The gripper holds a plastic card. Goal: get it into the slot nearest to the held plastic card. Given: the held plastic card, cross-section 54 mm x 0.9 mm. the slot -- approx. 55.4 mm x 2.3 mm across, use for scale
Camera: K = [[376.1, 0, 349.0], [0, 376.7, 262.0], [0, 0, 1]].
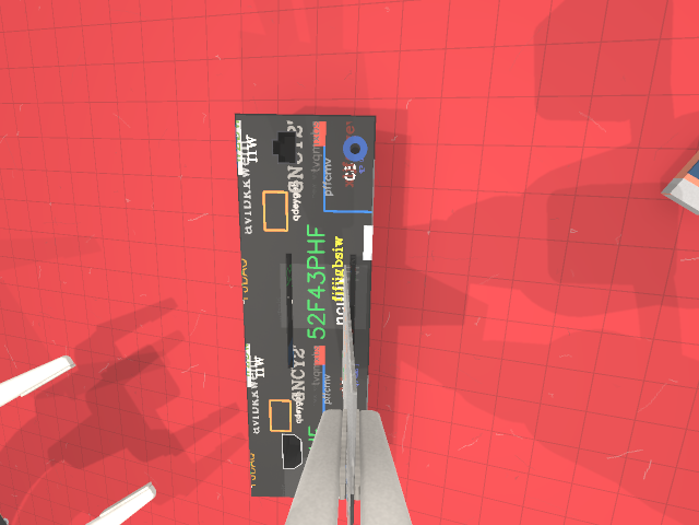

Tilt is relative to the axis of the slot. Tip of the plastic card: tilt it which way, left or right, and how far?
3.3° to the right
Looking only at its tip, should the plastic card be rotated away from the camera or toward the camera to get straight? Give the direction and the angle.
Away from the camera, 6.2°
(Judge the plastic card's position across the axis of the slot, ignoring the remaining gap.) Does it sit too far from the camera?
Yes.
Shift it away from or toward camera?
Toward
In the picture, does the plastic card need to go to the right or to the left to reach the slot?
It needs to go to the right.
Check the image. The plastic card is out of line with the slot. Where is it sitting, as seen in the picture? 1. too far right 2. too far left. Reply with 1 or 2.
2
